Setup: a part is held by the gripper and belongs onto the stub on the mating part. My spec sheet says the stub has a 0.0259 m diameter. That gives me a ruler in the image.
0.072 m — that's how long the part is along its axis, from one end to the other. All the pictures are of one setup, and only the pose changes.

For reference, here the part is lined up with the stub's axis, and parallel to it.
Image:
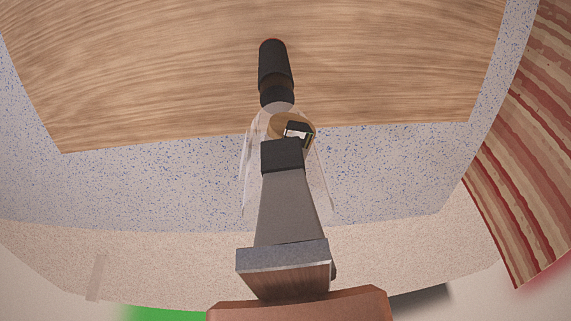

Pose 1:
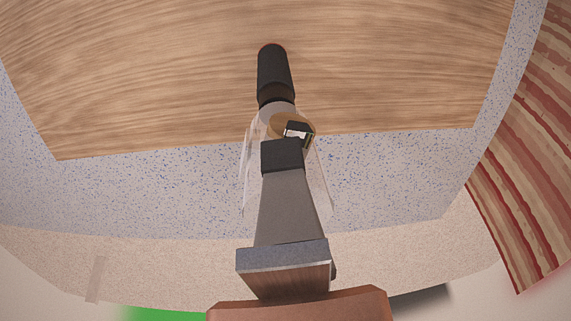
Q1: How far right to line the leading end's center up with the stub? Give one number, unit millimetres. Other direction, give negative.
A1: -0.5
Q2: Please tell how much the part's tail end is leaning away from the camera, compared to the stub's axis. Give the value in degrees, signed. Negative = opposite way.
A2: 0
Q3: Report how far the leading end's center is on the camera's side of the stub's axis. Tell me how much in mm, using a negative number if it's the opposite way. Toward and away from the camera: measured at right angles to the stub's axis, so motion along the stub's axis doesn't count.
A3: 0.3

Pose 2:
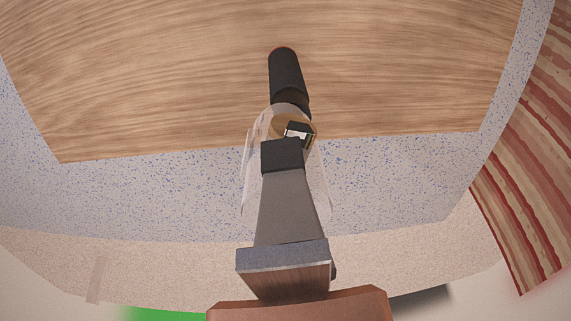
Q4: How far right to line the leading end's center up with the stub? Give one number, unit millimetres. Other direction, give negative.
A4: 7.3
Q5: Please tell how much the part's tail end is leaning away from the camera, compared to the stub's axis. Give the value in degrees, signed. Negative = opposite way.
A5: -1
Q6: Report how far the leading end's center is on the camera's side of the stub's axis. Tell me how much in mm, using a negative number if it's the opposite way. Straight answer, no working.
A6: 1.9

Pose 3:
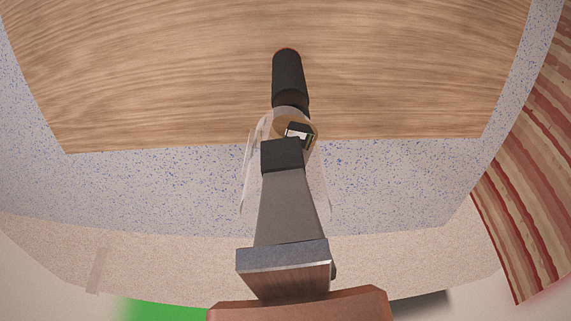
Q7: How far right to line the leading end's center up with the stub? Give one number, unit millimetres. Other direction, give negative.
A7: 5.2
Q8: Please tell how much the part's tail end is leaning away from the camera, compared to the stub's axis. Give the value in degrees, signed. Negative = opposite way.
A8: -3
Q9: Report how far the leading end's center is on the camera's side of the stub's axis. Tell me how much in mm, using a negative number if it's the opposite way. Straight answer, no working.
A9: 2.3

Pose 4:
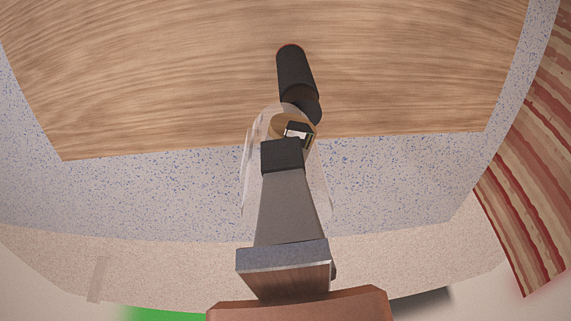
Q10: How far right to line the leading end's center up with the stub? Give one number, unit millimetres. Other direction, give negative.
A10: 15.0
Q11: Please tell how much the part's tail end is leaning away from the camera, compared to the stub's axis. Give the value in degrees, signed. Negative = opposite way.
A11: 0
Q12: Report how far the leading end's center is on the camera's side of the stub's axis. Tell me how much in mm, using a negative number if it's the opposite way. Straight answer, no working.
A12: -0.2

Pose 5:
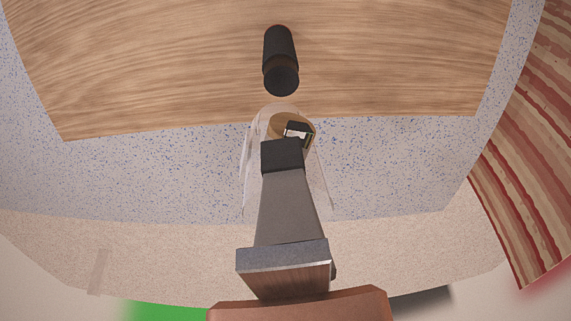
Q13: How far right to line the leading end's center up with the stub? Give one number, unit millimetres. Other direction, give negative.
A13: 3.1
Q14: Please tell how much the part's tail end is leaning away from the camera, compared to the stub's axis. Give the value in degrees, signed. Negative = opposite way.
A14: 0
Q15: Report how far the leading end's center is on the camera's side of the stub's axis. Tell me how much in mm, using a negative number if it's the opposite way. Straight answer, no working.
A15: -13.3

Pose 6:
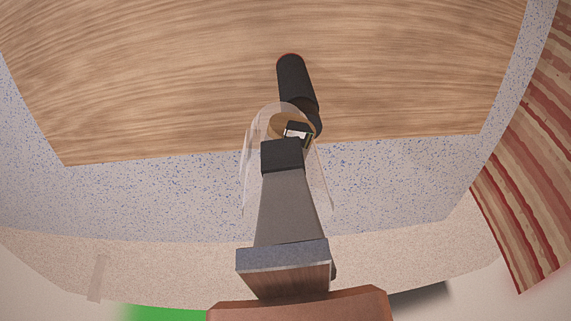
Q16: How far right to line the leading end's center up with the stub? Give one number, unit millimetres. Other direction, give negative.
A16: 15.8
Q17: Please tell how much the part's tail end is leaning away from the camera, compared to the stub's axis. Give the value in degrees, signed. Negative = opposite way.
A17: -1
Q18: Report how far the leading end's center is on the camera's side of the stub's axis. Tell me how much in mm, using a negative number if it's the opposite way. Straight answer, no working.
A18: 12.7
